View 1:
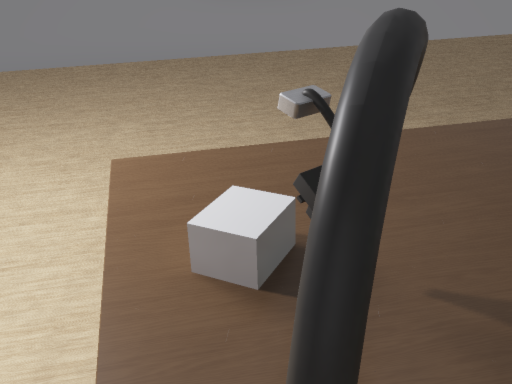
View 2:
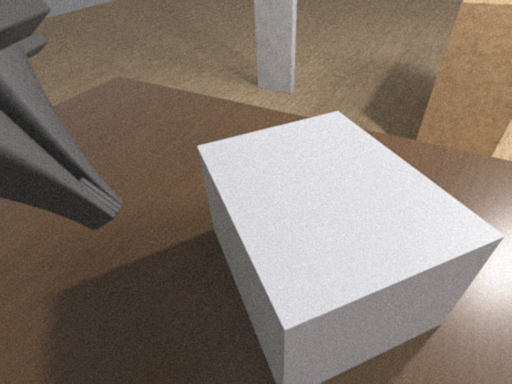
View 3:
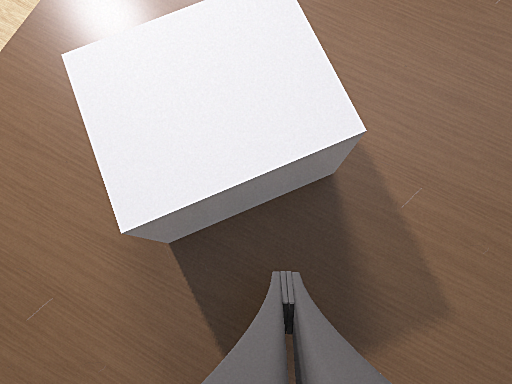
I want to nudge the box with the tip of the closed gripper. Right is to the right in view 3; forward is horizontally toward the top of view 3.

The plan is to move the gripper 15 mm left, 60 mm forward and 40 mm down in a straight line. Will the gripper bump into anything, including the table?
Yes.
